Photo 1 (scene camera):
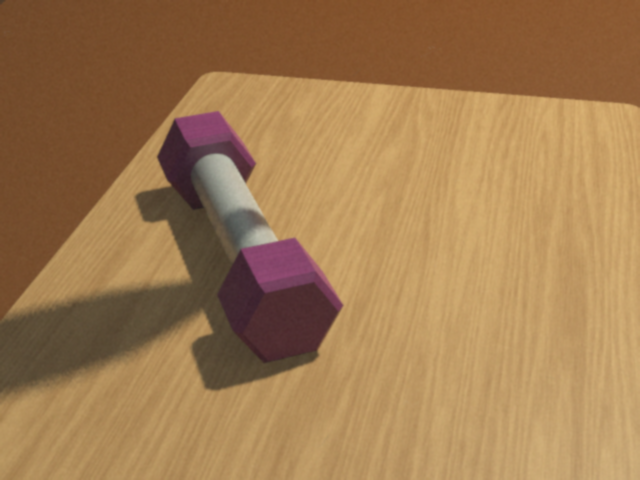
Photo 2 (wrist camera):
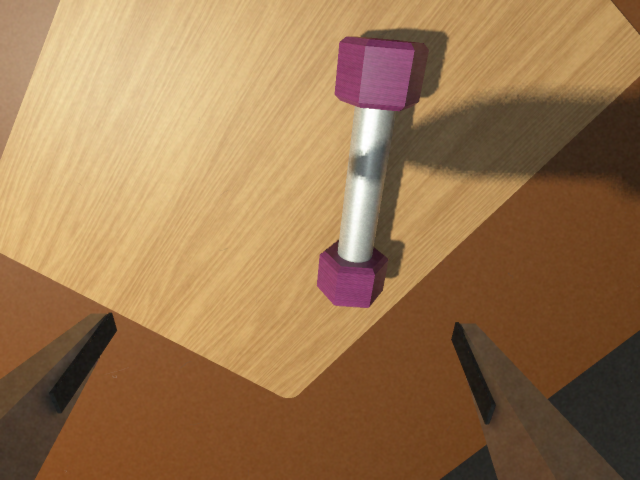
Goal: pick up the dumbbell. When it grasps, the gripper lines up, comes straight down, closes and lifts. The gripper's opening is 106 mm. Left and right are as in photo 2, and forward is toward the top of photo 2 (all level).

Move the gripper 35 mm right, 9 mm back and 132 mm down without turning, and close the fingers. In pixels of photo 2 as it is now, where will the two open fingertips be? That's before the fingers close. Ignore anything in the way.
(275, 190) and (447, 195)

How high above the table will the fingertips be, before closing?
30 mm

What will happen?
It slips out of the fingers as they lift.

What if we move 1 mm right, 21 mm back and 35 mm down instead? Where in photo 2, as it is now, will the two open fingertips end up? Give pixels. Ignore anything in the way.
(168, 303) and (422, 310)

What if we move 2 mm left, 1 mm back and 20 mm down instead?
(137, 286) and (431, 294)
